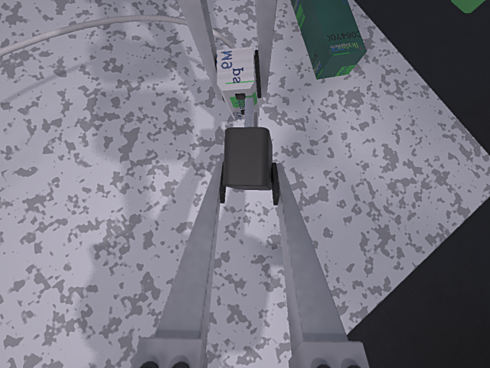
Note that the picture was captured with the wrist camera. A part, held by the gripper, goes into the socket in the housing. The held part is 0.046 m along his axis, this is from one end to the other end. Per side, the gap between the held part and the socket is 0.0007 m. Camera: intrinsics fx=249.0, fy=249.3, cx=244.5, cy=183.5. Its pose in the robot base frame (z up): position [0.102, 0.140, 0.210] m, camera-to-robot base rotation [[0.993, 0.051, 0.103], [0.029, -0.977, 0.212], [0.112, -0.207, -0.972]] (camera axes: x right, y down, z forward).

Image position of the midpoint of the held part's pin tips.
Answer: x=252, y=107
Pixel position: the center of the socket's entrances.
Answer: x=243, y=105
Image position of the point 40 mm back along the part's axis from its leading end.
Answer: x=250, y=177
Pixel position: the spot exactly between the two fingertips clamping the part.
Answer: x=249, y=167
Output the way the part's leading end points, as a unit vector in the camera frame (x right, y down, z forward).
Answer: [0.03, -1.00, 0.06]
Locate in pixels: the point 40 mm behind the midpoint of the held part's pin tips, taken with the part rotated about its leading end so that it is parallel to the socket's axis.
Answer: x=254, y=176
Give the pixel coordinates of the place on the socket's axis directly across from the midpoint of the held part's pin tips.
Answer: x=243, y=108
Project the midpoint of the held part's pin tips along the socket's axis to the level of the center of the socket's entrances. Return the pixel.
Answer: x=252, y=104
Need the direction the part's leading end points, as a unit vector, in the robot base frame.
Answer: [-0.01, 0.99, 0.15]
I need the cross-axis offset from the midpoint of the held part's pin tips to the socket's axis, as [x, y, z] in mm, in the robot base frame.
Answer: [-5.1, -0.1, -1.7]
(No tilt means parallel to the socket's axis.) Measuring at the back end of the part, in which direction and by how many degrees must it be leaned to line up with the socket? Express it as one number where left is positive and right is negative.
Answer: -3°
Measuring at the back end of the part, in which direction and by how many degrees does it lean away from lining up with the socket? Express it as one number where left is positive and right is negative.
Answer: +3°
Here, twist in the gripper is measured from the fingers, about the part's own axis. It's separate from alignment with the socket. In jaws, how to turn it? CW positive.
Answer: +10°
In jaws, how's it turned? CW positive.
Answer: -10°
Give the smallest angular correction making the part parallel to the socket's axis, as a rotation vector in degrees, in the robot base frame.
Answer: [-2, 0, 3]
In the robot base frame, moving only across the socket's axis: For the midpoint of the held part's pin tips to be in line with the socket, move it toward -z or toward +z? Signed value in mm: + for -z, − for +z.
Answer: 1.7
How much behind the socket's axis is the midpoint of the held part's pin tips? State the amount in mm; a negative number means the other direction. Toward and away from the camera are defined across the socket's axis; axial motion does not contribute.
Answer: -1.0
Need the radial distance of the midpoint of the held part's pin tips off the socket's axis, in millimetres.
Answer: 5.4 mm
